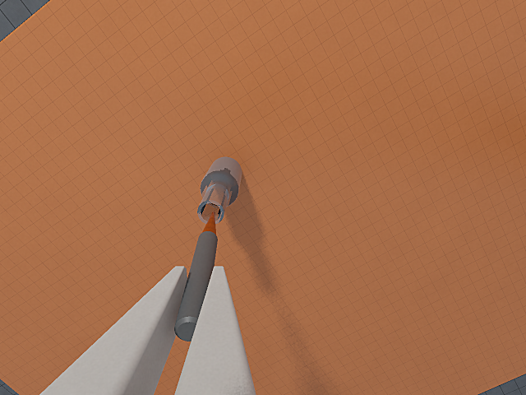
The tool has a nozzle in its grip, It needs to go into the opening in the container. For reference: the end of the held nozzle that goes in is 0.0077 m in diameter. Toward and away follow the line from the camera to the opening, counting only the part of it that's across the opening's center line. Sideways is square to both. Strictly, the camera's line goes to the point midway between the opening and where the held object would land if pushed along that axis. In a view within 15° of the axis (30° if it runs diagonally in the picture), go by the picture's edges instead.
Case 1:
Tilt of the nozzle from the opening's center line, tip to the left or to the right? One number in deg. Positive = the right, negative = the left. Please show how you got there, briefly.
Tip at (213, 213)
50 mm back along its center line: (204, 259)
If it were straight, that would be at (196, 259)
The difference has a component of 6.7 px to the right
At about 2.51 px/mm, that's 6.7 / 2.51 = 2.7 mm
Its tail end leans asin(2.7 / 50) = 3° that way, so its tip points to the left
So: -3

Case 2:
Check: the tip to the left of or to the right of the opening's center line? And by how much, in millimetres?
1.5 mm right

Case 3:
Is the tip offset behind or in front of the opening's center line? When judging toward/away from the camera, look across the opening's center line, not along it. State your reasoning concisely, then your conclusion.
Tip at (213, 213), opening at (210, 212)
Gap along the axis ≈ 8.3 mm
Pushed straight in, it lands at (215, 207)
Its miss has a component of 6.0 px toward the viewer
Scale that way ≈ 1.61 px/mm
Offset = 6.0 / 1.61 = 3.7 mm
So: In front

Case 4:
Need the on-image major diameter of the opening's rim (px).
20

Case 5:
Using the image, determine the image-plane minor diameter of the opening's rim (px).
18

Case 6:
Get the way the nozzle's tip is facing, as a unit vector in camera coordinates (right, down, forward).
[-0.07, -0.32, 0.94]

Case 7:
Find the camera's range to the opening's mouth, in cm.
18.5 cm

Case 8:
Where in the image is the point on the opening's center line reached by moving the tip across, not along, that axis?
(208, 218)
